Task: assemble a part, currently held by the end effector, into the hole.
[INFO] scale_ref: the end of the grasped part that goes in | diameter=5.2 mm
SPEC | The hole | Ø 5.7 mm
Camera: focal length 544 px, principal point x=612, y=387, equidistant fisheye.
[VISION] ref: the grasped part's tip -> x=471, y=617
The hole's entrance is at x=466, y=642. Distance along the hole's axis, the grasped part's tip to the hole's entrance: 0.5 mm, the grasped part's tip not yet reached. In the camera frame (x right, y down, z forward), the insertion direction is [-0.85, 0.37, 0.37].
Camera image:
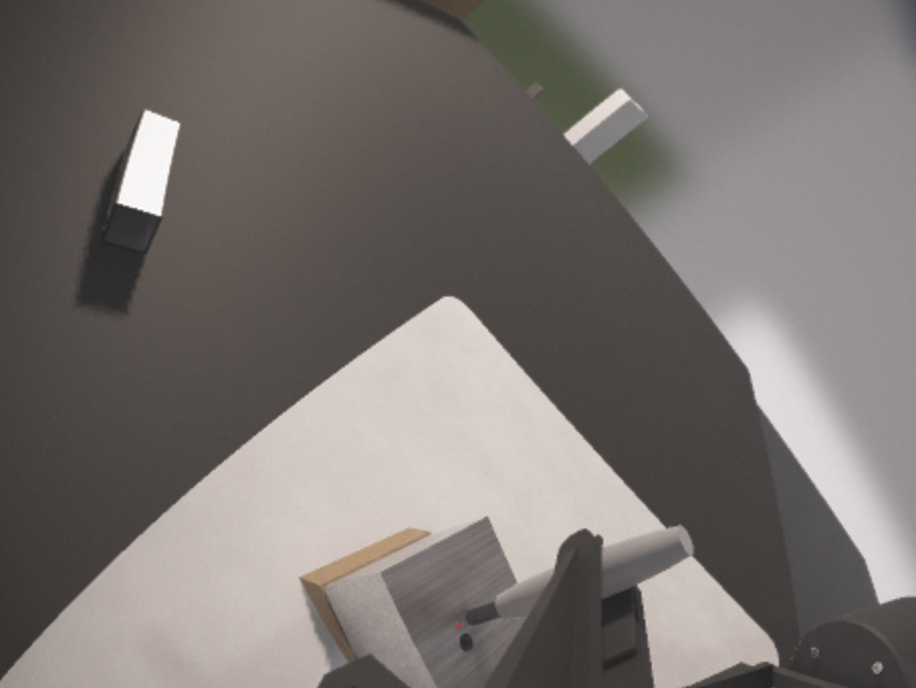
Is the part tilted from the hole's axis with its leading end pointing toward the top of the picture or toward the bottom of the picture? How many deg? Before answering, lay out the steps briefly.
Leading end at x=471, y=617
50 mm back along its center line: x=612, y=569
If it were straight, that would be at x=615, y=586
The difference has a component of 18.0 px toward the top of the picture
At about 3.92 px/mm, that's 18.0 / 3.92 = 4.6 mm
Its back end leans asin(4.6 / 50) = 5° that way, so its leading end points toward the bottom of the picture
=> down, 5°
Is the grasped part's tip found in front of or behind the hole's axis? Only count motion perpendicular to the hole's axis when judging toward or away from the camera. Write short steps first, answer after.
Leading end at x=471, y=617, hole at x=466, y=642
Gap along the axis ≈ 0.5 mm
Pushed straight in, it lands at x=470, y=617
Its miss has a component of 8.8 px away from the viewer
Scale that way ≈ 2.34 px/mm
Offset = 8.8 / 2.34 = 3.8 mm
=> behind
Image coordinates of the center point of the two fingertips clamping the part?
x=600, y=561
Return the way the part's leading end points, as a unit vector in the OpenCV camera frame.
[-0.84, 0.45, 0.31]
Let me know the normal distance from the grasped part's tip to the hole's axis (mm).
8.2 mm
